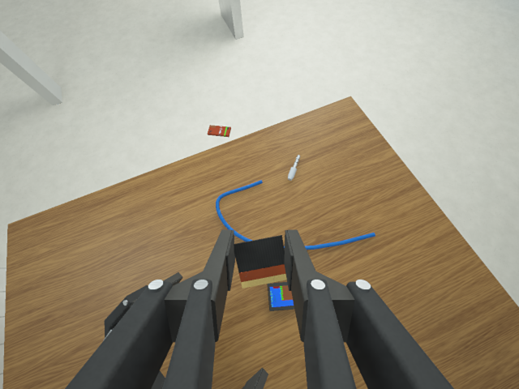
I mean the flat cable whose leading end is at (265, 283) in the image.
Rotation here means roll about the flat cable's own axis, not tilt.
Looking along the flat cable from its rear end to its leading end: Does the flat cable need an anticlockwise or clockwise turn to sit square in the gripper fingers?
Clockwise
